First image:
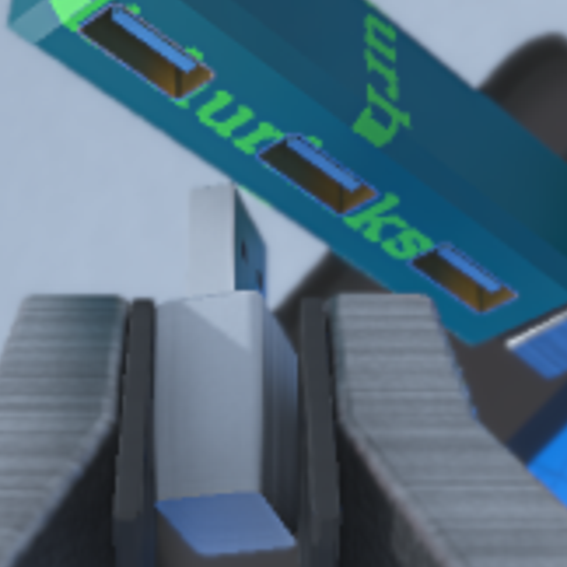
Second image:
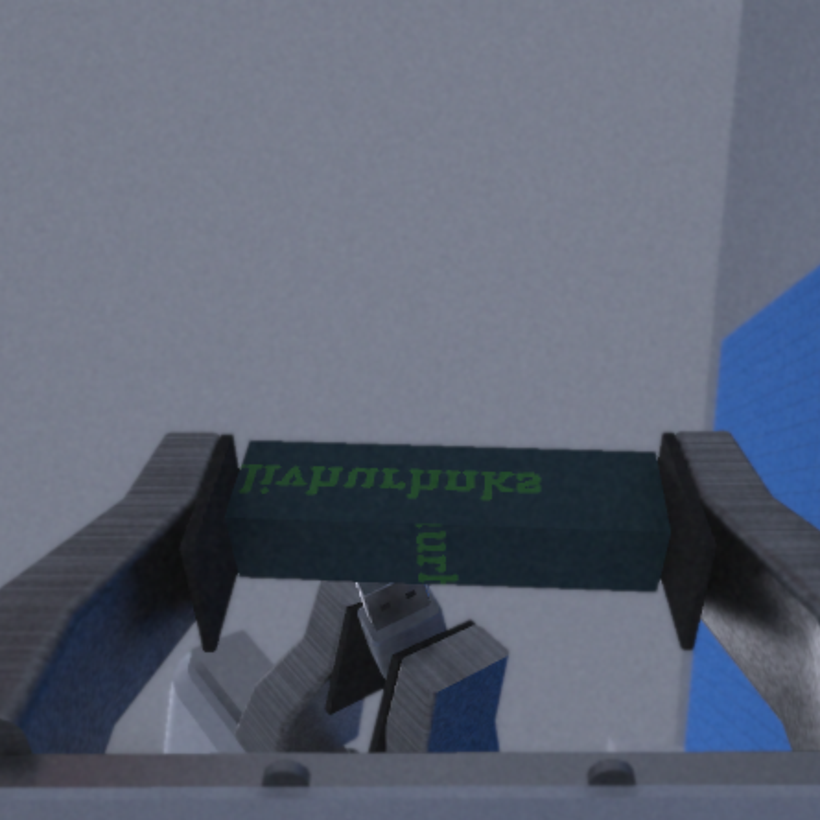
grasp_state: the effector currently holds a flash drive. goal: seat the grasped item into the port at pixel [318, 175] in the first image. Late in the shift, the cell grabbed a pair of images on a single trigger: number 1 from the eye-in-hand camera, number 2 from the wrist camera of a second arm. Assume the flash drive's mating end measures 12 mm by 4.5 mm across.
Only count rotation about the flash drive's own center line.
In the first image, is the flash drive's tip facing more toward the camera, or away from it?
Away
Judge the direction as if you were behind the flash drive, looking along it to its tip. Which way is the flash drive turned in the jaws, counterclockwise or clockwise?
Counterclockwise
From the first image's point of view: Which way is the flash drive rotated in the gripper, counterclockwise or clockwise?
Counterclockwise
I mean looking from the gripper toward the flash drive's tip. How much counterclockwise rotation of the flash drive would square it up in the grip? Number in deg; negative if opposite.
-16
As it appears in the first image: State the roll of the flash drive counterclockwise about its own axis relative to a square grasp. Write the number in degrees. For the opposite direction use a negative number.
16
